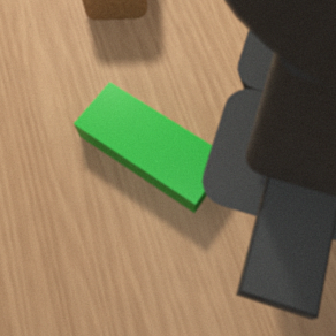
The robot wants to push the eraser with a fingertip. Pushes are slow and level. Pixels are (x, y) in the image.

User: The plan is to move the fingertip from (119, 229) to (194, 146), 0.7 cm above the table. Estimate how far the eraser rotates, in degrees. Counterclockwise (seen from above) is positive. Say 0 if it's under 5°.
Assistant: 47
